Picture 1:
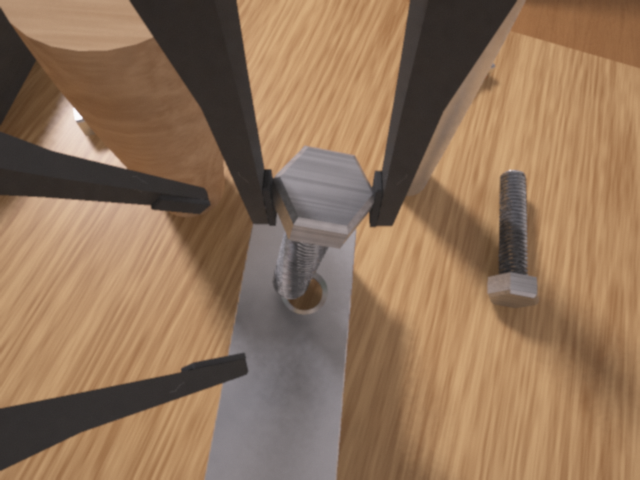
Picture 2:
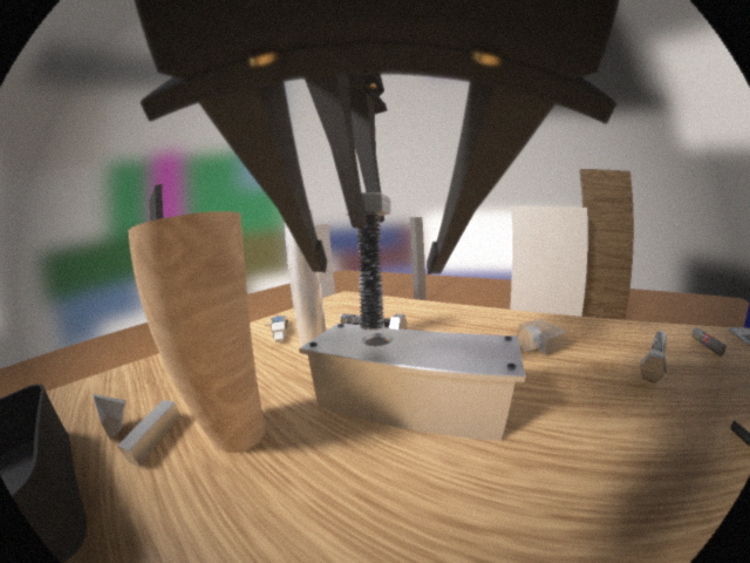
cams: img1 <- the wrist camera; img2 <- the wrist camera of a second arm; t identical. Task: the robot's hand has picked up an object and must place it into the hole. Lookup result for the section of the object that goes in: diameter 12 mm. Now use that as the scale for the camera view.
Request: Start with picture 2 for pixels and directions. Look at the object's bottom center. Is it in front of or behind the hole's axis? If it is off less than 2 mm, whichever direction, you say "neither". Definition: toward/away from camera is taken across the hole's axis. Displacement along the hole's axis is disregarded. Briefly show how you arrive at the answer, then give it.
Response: Picture 2: bottom at (372, 327), hole at (377, 339)
Picture 1: bottom at (290, 282), hole at (304, 291)
Let g be the gap along the axis, d the offset away from picture 2's camera, and s the offset to the right in picture 2
s ≈ -2.0 mm
In picture 2 it looks 5.9 mm out along the axis: 0.91 g + 0.41 d = 5.9
In picture 1 it looks -4.8 mm across the axis (right is positive): 0.92 d + 0.4 s = -4.8
Solving: g = 8.4 mm, d = -4.3 mm
Answer: in front
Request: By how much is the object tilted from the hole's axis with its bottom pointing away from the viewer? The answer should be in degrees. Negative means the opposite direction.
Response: -7
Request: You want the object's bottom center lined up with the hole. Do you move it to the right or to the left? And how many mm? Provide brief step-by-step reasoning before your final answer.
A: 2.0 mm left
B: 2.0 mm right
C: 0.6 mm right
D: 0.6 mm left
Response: Bottom at (372, 327), hole at (377, 339)
Gap along the axis ≈ 8.5 mm
Pushed straight in, it lands at (373, 343)
Its miss has a component of 4.0 px to the left
Scale that way ≈ 2.01 px/mm
Offset = 4.0 / 2.01 = 2.0 mm
Answer: B
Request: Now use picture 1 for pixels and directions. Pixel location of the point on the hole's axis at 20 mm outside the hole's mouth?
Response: (306, 271)
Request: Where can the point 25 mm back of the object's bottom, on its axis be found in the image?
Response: (300, 254)
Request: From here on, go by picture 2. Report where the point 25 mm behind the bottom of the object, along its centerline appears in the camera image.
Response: (370, 275)
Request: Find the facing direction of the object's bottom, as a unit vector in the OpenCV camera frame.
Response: [0.04, 1.00, 0.09]
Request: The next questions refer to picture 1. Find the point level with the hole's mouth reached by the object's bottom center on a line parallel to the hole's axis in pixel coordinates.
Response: (290, 289)
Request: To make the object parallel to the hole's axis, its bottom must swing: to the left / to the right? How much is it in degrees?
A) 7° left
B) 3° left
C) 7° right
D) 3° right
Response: C
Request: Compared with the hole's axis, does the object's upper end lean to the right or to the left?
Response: right
